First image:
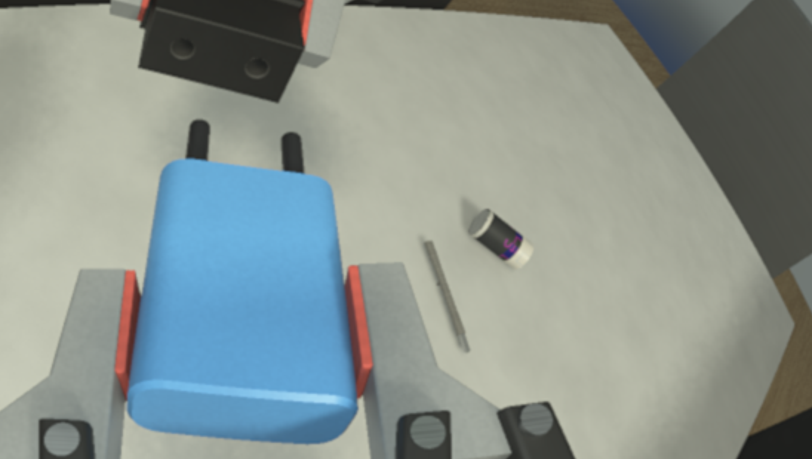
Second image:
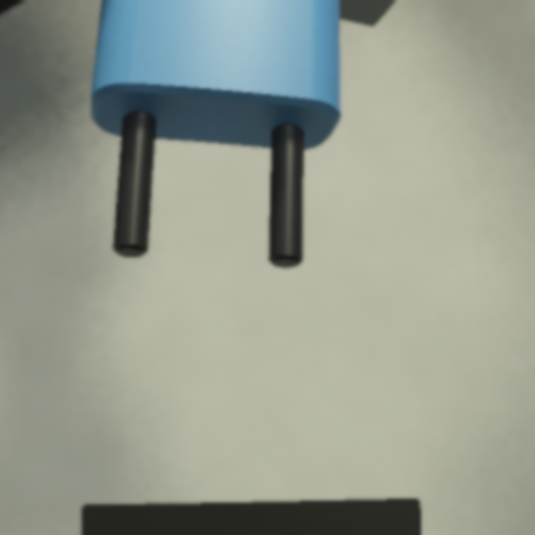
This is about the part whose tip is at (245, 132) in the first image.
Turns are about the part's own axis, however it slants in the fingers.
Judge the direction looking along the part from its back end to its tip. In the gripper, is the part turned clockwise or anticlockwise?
Clockwise
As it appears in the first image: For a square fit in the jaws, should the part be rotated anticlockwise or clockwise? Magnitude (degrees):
Anticlockwise, 10°
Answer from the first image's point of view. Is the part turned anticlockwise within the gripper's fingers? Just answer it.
No
